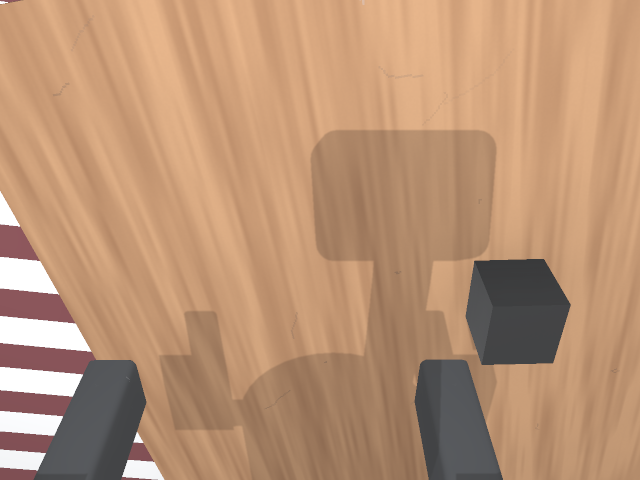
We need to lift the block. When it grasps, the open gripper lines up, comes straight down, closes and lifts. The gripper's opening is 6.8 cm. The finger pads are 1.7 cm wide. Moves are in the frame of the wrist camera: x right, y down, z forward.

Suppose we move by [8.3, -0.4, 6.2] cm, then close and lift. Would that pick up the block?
Yes.

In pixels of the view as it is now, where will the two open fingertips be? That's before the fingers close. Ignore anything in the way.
[426, 325] and [613, 325]

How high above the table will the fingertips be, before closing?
2.2 cm

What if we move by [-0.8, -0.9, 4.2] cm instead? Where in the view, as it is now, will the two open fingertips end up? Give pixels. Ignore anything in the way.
[160, 318] and [369, 317]

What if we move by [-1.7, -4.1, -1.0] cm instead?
[52, 214] and [349, 214]
